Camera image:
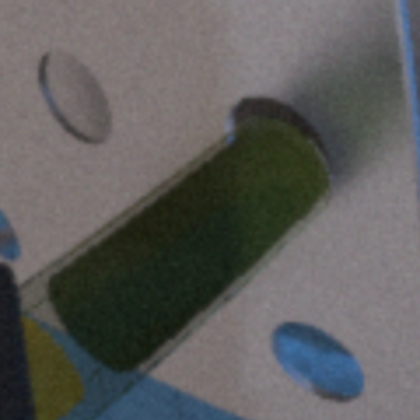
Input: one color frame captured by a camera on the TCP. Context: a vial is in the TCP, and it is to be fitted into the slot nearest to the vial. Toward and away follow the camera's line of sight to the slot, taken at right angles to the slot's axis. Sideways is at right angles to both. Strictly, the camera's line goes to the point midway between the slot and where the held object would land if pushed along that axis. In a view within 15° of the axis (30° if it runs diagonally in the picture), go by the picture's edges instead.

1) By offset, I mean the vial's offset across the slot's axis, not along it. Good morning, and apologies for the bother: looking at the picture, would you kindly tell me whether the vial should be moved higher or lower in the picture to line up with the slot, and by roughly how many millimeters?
Higher, by 2 mm
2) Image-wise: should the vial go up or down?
Up
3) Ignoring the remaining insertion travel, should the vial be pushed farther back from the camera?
Yes.
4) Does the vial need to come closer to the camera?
No.
